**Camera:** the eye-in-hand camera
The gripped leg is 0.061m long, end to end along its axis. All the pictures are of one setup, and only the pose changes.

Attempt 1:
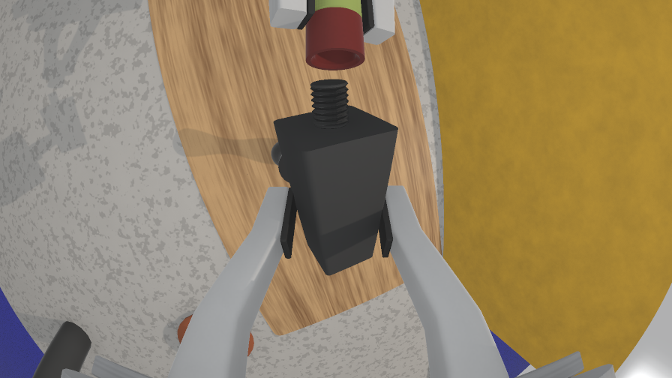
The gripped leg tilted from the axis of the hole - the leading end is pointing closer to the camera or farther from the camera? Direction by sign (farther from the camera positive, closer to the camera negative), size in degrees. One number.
-29
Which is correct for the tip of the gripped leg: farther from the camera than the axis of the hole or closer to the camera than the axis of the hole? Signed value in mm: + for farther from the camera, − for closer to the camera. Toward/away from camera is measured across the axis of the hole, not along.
-1.6
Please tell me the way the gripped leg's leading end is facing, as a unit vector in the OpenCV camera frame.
[-0.05, -0.83, -0.56]

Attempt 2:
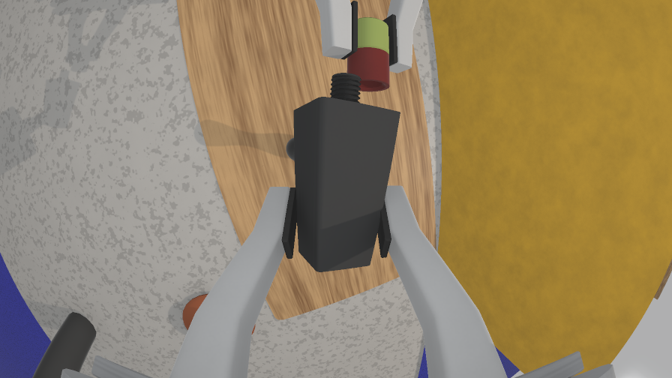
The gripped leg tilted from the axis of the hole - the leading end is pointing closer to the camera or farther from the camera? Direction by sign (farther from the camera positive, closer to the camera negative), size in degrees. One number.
0
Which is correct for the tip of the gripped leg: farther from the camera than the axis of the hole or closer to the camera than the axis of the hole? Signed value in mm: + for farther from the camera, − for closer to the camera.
-11.6
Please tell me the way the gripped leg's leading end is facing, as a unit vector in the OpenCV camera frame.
[0.07, -0.99, -0.11]
